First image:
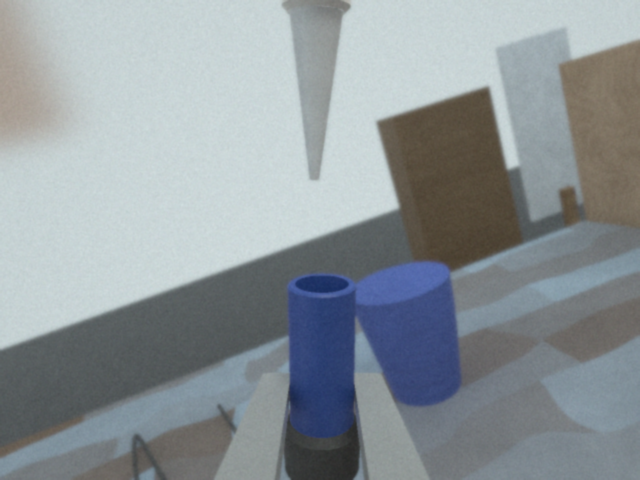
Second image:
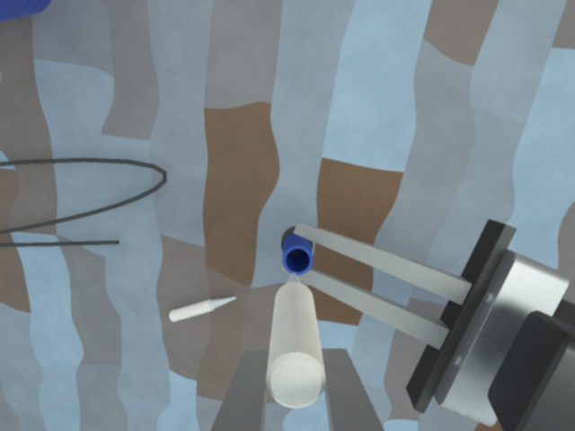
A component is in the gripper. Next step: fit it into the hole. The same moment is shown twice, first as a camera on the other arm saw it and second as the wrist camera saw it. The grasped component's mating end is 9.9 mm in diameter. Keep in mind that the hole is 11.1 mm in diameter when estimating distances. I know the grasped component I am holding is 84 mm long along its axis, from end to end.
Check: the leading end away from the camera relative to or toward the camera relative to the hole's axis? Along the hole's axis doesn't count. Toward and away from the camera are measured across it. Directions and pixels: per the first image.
Away
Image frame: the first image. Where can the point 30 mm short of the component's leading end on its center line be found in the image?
(316, 14)
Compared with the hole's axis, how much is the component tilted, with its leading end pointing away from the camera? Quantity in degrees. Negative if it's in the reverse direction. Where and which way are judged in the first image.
0
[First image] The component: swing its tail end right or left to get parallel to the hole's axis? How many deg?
Left, 1 degree
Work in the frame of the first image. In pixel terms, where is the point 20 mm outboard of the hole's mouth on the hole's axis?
(321, 186)
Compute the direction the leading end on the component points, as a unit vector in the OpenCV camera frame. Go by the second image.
[0.00, -0.14, 0.99]
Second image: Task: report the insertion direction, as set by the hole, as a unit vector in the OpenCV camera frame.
[0.01, -0.15, 0.99]
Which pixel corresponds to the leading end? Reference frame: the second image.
(293, 275)
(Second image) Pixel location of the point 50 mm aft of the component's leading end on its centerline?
(294, 321)
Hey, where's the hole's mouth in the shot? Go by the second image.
(297, 260)
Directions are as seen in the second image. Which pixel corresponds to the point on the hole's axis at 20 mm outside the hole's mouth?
(298, 272)
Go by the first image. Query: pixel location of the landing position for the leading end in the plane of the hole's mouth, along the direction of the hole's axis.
(314, 281)
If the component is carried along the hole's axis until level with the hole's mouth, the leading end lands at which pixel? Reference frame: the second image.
(293, 262)
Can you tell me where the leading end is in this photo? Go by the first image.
(314, 179)
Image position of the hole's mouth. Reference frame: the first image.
(321, 283)
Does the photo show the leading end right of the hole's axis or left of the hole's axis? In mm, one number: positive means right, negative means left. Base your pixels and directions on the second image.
-2.0
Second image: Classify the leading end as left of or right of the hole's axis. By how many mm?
Left, 2.0 mm
